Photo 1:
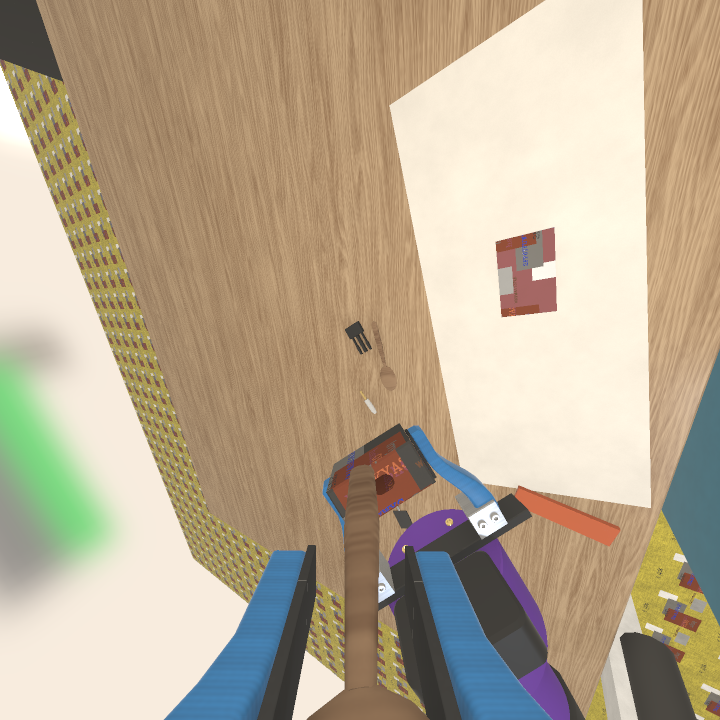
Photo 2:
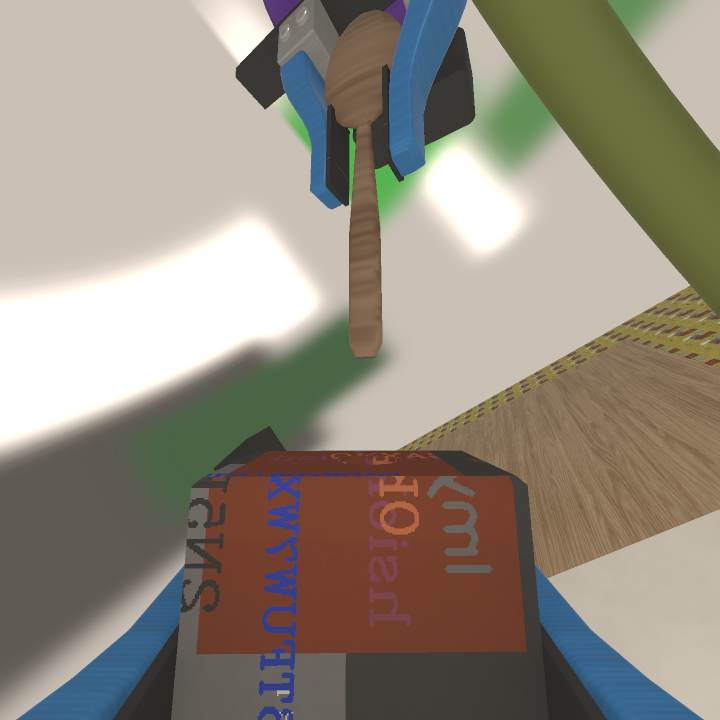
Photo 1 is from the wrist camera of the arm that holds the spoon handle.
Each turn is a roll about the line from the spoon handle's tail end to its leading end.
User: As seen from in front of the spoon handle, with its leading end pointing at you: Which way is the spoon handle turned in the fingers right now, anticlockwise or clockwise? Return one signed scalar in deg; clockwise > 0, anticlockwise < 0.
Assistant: 10.3

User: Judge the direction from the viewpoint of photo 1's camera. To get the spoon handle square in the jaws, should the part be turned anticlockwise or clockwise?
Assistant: clockwise

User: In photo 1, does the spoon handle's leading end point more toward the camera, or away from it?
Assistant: away

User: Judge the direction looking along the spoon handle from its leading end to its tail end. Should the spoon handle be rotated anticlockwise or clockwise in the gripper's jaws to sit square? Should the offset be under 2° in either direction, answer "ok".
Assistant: anticlockwise
